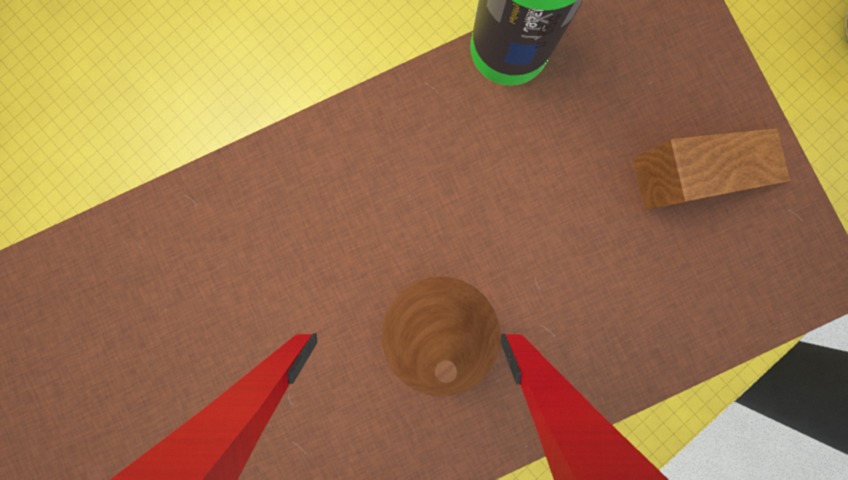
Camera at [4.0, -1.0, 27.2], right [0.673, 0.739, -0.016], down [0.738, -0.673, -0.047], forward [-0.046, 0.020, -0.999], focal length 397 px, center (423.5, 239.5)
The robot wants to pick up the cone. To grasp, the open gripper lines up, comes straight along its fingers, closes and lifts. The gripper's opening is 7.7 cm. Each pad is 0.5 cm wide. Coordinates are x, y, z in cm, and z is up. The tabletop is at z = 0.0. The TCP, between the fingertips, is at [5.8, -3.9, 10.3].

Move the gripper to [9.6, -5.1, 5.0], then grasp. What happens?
It slips out as the fingers close.

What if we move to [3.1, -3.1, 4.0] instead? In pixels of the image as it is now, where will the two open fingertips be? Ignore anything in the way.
[328, 272] and [460, 272]

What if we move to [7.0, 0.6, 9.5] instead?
[416, 283] and [591, 283]
